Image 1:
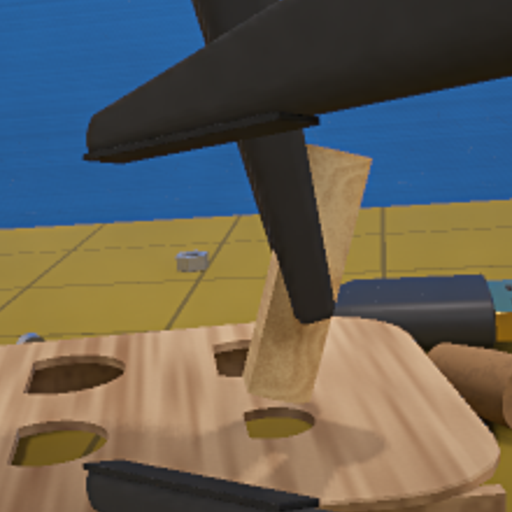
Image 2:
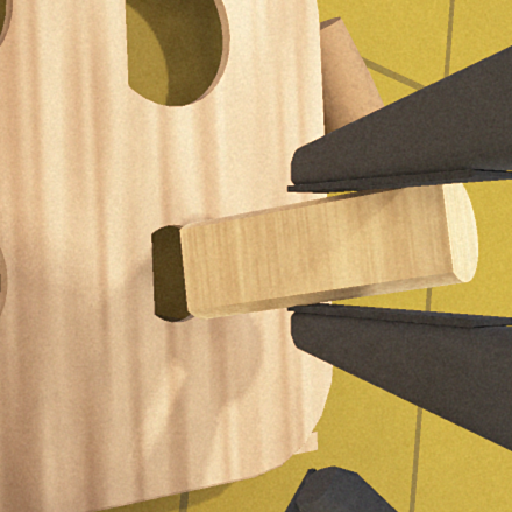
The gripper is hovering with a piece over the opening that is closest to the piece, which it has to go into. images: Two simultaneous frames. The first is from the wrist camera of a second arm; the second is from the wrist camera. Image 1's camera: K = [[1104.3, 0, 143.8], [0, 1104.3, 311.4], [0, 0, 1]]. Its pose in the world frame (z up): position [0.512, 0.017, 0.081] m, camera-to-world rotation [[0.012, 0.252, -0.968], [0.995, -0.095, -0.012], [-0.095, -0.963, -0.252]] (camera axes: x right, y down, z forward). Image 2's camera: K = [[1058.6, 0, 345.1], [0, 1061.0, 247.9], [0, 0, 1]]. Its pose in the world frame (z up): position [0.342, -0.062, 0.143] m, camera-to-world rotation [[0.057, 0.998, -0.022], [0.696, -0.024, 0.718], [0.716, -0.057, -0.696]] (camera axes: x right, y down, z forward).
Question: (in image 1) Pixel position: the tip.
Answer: (268, 389)
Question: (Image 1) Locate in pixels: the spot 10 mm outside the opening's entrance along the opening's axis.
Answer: (267, 365)
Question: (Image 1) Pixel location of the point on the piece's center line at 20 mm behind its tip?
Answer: (298, 271)
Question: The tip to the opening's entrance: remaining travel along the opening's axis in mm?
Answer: 5.7 mm
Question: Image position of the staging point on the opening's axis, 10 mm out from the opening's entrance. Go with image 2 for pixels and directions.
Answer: (219, 270)
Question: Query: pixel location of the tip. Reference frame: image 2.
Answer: (199, 270)
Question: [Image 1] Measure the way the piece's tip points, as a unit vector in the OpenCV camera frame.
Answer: [-0.22, 0.96, 0.16]
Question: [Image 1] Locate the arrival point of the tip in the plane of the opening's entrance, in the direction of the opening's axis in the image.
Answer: (271, 422)
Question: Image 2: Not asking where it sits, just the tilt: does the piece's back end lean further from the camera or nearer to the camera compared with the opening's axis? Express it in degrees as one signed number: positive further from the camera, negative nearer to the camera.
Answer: +18
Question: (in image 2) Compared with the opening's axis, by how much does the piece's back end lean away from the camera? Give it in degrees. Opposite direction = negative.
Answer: +18
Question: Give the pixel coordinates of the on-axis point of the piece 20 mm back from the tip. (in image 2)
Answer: (321, 250)
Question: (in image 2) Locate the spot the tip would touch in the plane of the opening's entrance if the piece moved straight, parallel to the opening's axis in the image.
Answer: (176, 272)
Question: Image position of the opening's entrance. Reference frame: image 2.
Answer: (176, 273)
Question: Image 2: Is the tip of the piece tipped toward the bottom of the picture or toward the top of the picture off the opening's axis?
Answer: Down
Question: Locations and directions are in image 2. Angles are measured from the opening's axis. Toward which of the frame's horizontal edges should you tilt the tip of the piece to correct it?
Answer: Toward the top edge
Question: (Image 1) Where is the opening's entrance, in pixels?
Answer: (271, 422)
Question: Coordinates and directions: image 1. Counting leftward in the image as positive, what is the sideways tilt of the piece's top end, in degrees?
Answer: -17°
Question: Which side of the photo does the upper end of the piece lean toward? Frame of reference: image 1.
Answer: The right.
